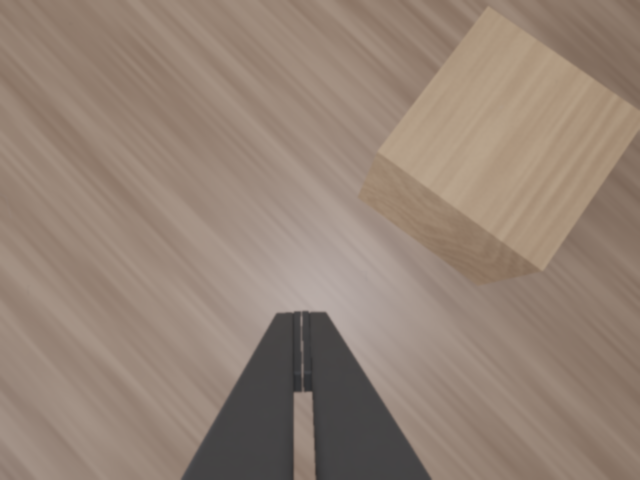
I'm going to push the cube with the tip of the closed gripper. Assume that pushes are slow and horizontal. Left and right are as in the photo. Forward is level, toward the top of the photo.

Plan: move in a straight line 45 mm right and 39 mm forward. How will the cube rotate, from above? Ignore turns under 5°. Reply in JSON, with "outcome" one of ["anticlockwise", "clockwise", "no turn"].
{"outcome": "no turn"}
